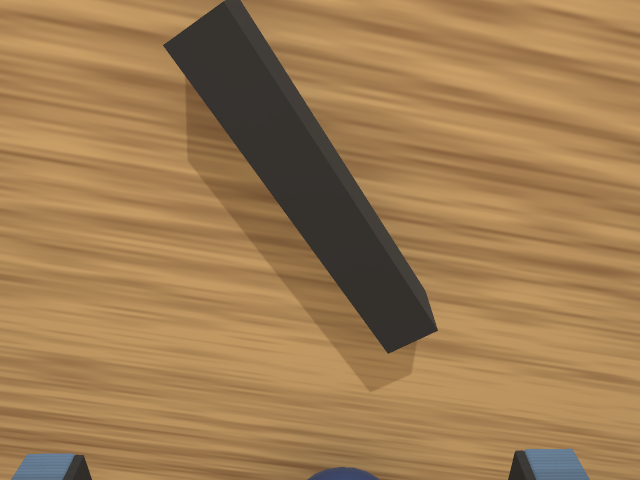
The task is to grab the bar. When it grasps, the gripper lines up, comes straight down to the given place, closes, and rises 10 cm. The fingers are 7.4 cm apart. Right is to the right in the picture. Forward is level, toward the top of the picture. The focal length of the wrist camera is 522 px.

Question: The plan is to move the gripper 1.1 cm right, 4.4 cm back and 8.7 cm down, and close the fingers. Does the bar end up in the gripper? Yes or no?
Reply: No

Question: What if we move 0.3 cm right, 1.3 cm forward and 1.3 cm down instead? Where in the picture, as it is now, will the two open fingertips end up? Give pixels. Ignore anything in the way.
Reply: [122, 373] and [512, 369]

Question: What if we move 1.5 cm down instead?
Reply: [121, 417] and [484, 413]

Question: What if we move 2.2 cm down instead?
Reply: [132, 390] and [475, 387]

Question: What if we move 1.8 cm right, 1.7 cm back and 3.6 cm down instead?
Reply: [230, 398] and [520, 395]

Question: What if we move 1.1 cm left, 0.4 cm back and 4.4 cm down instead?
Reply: [119, 339] and [406, 336]
